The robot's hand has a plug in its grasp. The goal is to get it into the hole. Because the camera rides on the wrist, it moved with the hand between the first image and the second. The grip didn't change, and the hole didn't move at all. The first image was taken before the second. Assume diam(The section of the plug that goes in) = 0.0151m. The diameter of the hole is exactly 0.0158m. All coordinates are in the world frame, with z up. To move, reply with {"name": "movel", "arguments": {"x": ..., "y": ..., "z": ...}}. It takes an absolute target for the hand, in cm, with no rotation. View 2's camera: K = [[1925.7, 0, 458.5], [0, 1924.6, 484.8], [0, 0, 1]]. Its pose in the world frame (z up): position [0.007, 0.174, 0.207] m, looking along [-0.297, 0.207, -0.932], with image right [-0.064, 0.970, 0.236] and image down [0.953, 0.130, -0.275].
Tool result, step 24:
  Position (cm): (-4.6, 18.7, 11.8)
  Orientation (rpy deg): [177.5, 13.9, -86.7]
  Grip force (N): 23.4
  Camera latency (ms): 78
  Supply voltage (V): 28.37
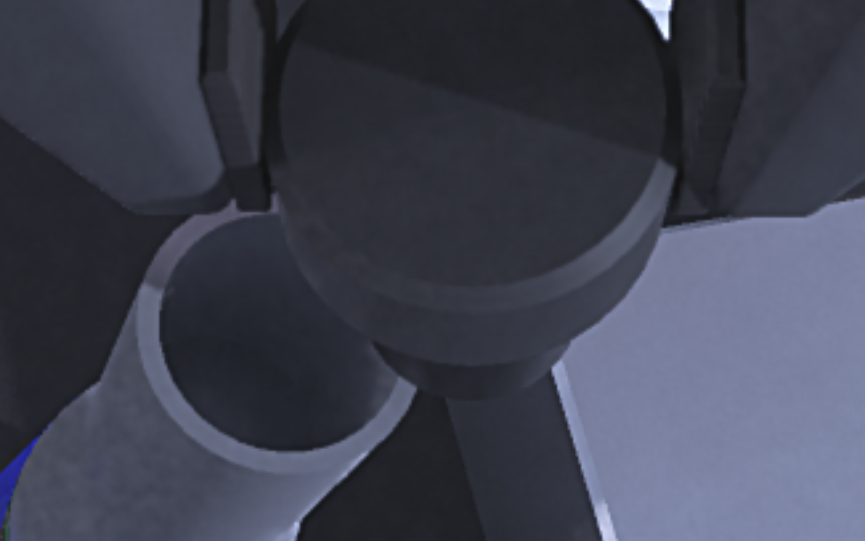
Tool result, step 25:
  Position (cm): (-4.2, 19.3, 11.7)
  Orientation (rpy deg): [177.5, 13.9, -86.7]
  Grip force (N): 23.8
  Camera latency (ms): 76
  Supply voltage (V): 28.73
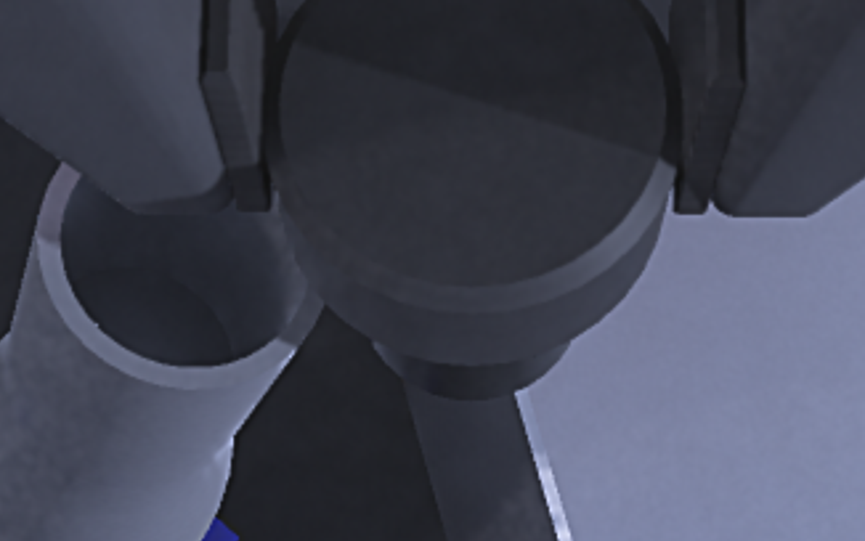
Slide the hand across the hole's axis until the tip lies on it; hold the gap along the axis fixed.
{"name": "movel", "arguments": {"x": -4.3, "y": 17.5, "z": 11.8}}

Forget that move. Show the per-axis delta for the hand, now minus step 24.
(0.4, 0.6, -0.1)

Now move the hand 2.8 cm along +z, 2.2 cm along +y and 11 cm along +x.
{"name": "movel", "arguments": {"x": 6.8, "y": 21.5, "z": 14.5}}
